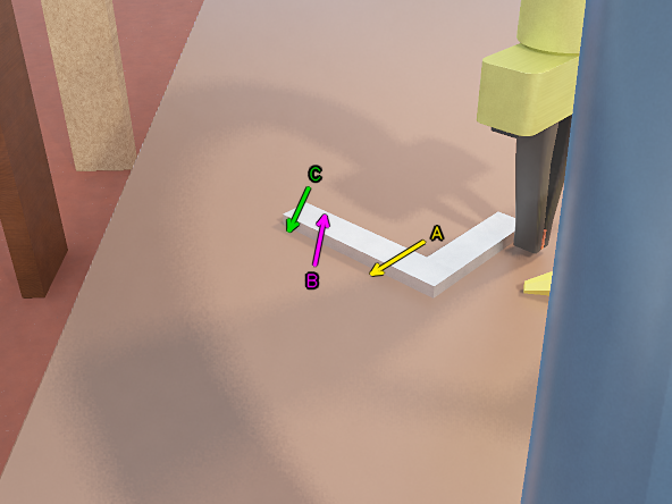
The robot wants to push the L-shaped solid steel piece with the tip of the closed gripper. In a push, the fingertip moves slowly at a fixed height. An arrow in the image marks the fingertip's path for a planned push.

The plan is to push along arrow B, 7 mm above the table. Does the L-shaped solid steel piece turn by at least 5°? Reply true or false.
true
